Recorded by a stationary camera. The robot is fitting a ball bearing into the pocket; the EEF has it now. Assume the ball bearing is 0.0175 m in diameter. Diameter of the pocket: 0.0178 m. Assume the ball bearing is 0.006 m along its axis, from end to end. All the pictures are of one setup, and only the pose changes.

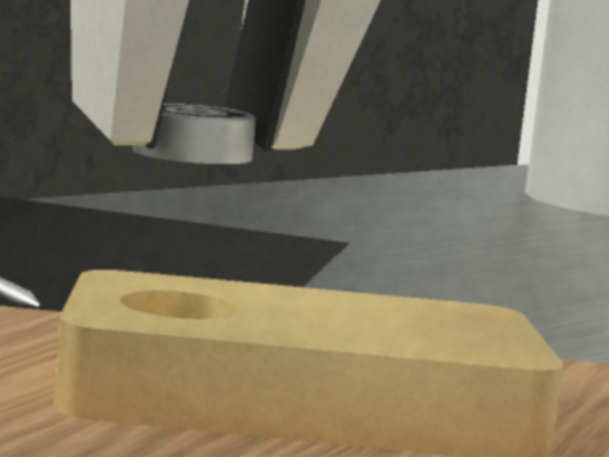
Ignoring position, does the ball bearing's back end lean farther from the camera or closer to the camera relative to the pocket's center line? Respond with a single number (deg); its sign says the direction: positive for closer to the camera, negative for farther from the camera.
0
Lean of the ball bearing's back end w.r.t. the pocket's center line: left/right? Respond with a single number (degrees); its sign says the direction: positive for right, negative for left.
0
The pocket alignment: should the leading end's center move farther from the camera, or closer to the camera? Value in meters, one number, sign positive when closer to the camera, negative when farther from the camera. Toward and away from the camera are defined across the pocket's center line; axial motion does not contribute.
0.0000
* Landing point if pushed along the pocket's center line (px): (179, 304)

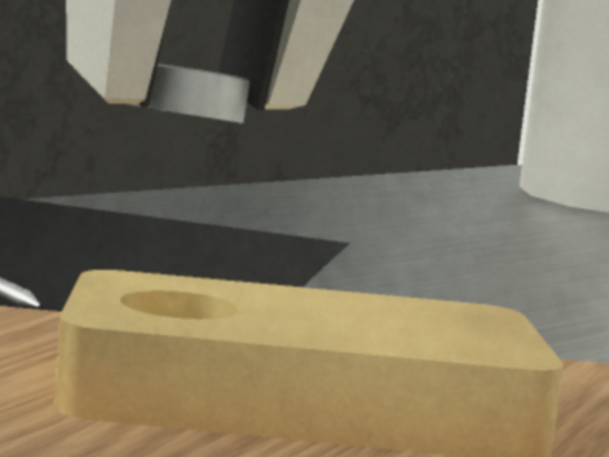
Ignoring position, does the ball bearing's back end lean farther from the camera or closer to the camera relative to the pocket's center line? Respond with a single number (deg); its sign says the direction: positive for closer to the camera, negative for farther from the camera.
-6
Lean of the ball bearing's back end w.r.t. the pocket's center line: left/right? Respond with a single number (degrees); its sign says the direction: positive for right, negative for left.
4
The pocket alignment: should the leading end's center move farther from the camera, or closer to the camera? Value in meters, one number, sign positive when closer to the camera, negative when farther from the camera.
0.0031
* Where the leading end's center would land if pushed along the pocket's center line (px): (168, 298)

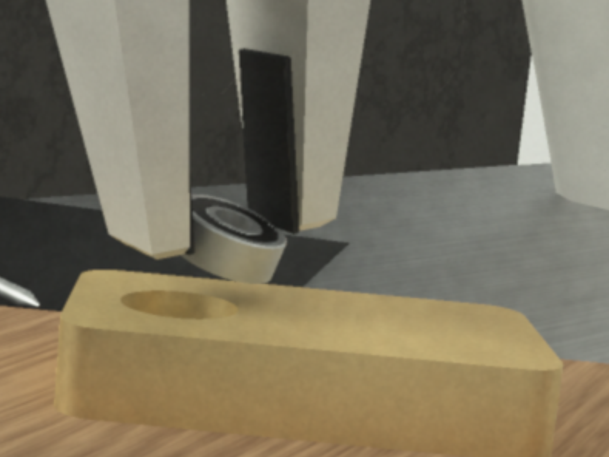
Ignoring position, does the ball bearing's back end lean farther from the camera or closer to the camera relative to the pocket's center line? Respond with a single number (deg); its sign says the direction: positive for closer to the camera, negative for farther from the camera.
9
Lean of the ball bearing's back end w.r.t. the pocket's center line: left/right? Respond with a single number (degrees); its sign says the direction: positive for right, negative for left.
16
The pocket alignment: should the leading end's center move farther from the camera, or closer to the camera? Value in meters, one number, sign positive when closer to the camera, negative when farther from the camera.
0.0116
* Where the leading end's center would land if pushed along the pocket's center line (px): (216, 291)

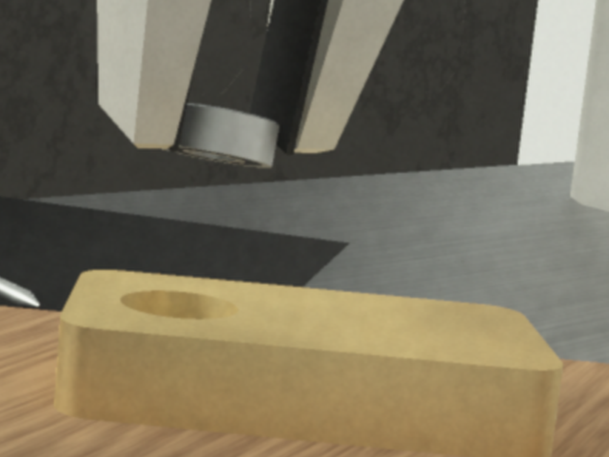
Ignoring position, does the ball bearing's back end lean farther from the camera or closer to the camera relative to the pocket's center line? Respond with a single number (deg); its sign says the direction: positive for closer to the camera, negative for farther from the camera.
-12
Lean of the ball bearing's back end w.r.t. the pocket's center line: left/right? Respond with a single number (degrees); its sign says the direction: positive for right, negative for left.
6
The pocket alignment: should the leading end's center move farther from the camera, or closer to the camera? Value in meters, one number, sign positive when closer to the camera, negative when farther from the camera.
0.0050
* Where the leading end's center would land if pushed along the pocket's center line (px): (201, 299)

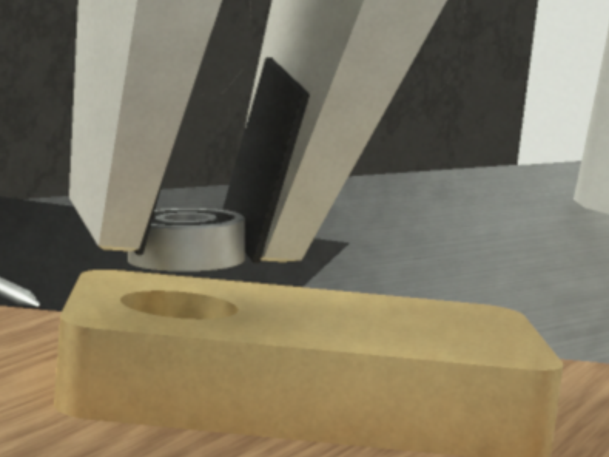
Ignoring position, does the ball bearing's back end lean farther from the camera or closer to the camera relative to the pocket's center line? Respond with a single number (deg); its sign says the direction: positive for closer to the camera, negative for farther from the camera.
0
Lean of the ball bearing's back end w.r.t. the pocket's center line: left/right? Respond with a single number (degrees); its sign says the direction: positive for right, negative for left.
-5
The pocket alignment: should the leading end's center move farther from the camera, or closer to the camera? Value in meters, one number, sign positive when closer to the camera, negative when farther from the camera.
0.0016
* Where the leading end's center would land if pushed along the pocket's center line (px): (182, 302)

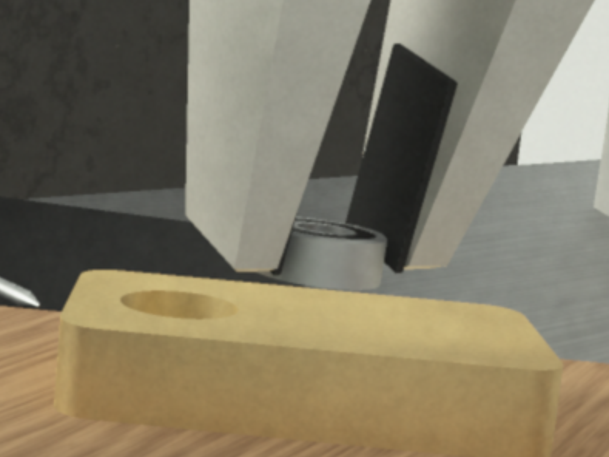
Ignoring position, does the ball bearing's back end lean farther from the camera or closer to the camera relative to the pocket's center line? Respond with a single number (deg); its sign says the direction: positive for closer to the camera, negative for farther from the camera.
-1
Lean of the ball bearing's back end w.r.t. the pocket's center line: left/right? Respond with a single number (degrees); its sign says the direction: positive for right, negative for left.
2
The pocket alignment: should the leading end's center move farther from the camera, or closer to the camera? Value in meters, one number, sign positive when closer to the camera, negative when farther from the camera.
-0.0197
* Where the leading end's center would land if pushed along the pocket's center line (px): (307, 349)

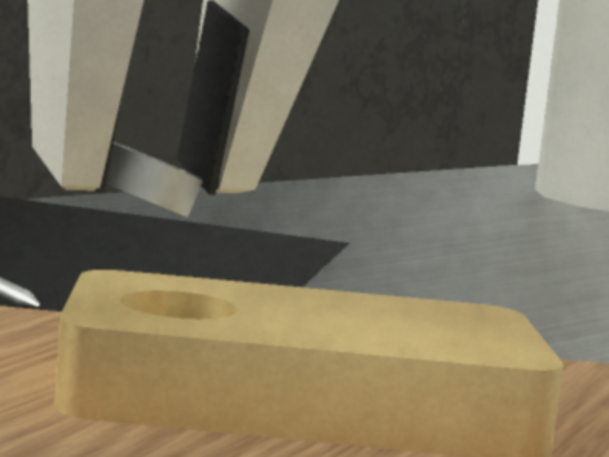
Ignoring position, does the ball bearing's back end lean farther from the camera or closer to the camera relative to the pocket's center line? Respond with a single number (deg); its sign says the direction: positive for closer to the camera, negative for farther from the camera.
-9
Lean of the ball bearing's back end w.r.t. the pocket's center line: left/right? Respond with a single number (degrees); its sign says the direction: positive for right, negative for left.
18
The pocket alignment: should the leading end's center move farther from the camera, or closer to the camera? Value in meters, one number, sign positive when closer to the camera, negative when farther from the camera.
0.0150
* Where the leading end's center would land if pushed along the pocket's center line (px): (129, 278)

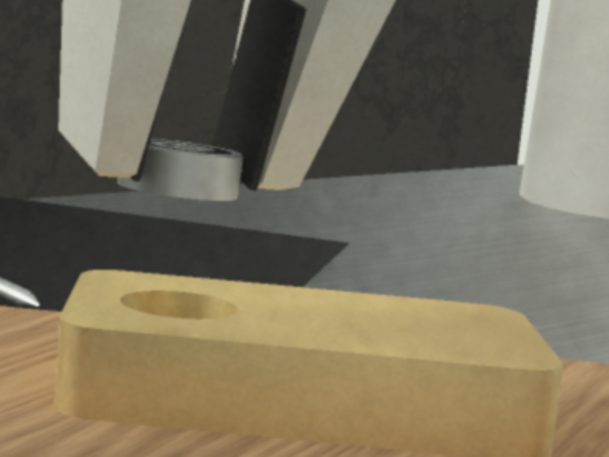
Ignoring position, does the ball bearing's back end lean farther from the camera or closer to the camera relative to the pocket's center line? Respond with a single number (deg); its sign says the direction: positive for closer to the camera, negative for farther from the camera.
-3
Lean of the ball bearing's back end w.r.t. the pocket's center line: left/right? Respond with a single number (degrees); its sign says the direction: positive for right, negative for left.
3
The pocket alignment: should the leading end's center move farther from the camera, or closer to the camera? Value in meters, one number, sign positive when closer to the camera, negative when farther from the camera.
-0.0037
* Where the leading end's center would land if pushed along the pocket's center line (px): (167, 308)
